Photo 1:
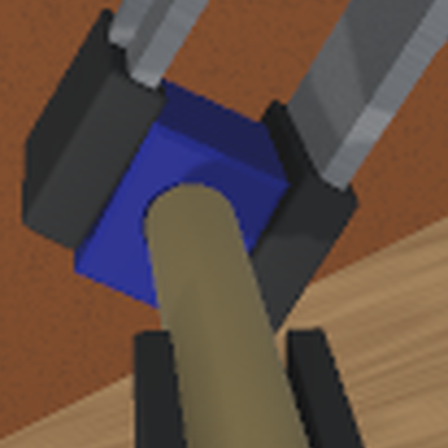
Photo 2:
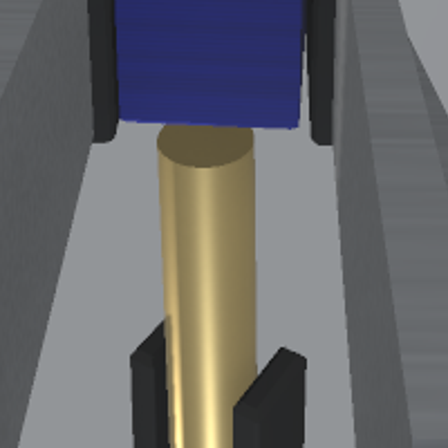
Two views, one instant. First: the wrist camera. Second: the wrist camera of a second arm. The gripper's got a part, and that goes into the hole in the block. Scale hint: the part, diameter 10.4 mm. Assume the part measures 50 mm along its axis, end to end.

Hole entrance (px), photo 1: (186, 223)
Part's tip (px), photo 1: (190, 226)
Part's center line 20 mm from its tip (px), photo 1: (212, 316)
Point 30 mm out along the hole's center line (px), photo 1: (214, 363)
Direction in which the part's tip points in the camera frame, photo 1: [-0.03, -0.21, 0.98]
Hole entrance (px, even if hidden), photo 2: (218, 78)
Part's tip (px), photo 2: (205, 138)
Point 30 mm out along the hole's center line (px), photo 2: (220, 305)
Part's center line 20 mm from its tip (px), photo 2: (209, 291)
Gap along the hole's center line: 6 mm
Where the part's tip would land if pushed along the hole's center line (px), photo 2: (205, 90)
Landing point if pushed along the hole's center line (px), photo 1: (186, 203)
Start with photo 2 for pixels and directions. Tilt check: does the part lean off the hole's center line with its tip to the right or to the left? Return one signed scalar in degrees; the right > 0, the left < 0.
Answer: -1
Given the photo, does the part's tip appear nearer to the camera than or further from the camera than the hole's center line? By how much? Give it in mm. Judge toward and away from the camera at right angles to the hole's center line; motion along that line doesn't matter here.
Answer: 2 mm nearer
